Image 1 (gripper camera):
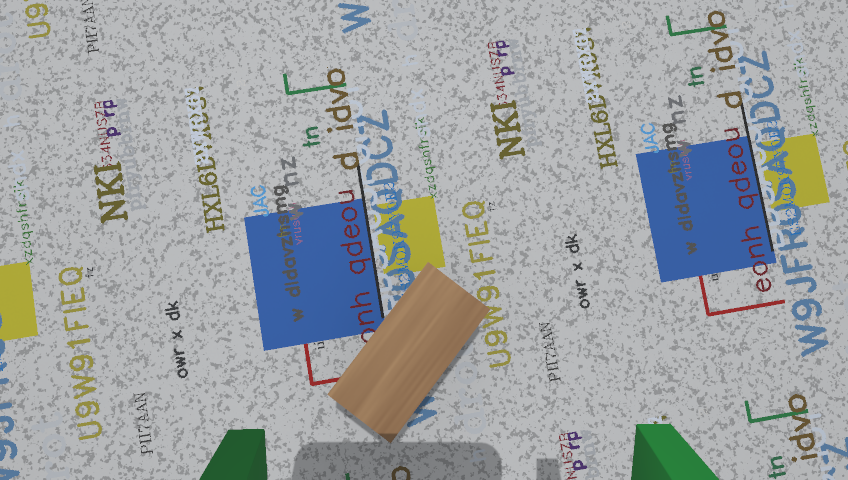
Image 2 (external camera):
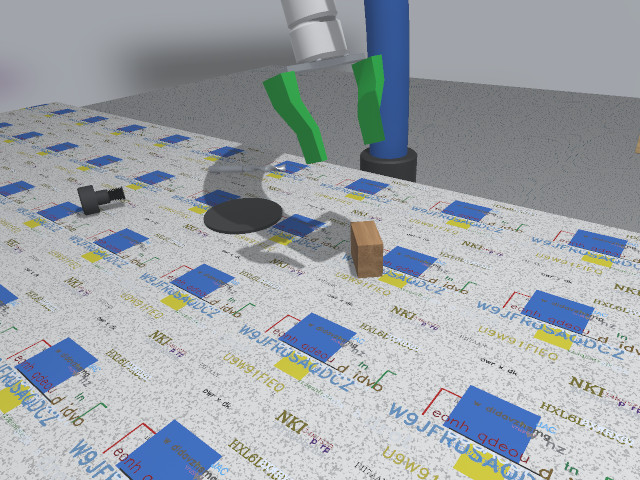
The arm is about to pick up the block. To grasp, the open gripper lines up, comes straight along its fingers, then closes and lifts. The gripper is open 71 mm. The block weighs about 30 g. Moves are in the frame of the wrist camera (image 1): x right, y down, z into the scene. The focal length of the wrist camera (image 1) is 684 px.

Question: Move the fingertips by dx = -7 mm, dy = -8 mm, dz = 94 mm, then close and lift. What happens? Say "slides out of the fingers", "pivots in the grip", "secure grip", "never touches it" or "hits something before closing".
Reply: secure grip
